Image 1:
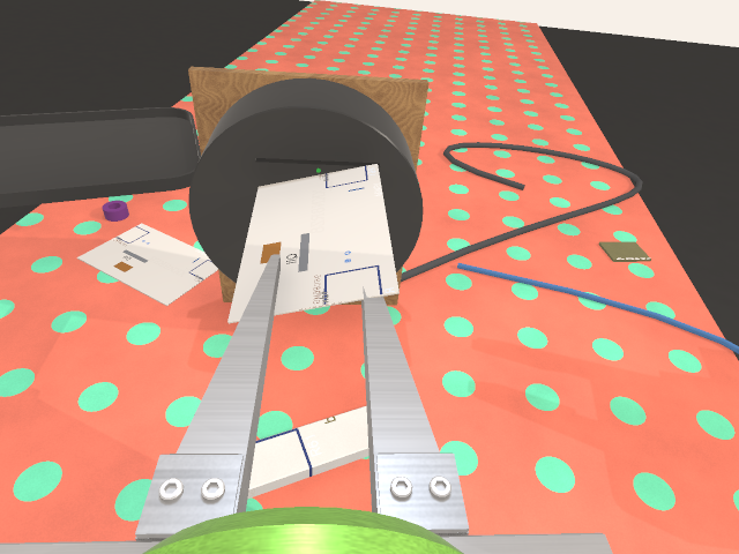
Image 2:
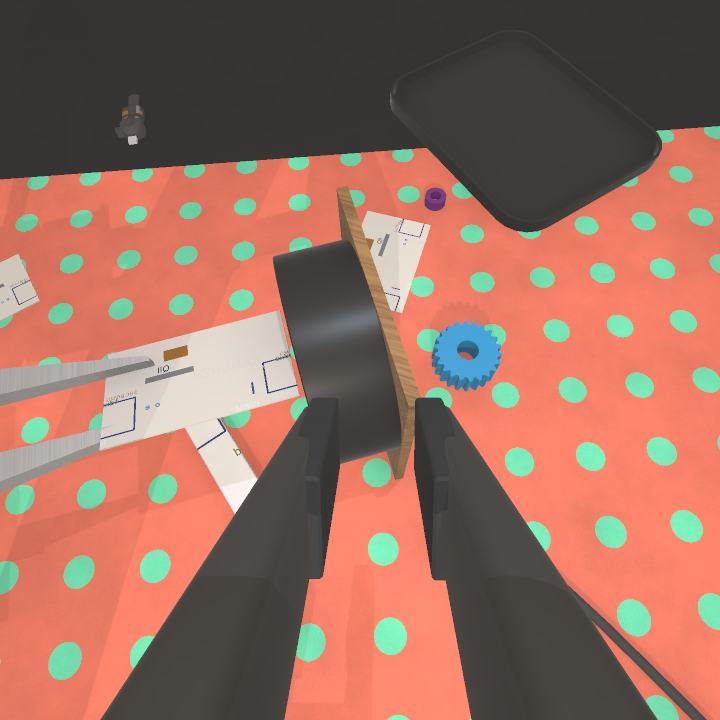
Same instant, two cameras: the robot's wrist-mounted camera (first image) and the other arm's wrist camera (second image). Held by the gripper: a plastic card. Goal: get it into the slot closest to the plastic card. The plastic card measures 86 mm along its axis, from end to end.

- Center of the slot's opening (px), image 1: (318, 162)
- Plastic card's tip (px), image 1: (317, 175)
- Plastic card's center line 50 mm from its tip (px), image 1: (315, 240)
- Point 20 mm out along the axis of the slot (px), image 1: (317, 184)
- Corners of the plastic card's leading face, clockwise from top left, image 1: (261, 185), (374, 163), (374, 165), (262, 187)
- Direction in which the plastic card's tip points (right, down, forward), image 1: [-0.06, -0.63, 0.78]
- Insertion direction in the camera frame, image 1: [-0.05, -0.62, 0.78]
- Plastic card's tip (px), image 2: (289, 349)
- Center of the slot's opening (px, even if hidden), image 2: (293, 343)
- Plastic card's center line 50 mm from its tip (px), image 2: (183, 378)
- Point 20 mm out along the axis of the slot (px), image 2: (251, 354)
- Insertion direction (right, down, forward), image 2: [0.96, -0.25, 0.08]
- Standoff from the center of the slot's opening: 3 mm
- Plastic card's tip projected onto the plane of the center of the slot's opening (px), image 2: (295, 348)
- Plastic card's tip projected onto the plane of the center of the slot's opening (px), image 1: (318, 172)
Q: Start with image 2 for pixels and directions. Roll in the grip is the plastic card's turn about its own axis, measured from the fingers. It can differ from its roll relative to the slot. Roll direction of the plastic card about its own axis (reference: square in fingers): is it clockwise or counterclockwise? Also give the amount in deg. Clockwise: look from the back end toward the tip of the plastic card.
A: Counterclockwise, 14.2°
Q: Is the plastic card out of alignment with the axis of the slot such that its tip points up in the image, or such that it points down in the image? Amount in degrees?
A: Up, 0.7°
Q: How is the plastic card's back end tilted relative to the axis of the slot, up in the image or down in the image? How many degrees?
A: Down, 0.7°
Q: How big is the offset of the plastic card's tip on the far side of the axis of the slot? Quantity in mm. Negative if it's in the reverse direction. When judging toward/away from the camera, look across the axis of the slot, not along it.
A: 5
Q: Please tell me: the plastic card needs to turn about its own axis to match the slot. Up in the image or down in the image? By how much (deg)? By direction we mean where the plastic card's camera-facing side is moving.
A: Down, 14.2°
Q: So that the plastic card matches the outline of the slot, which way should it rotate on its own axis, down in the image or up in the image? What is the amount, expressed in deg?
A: Down, 14.2°
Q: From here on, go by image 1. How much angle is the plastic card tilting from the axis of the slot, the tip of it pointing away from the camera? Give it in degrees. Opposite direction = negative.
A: -0.3
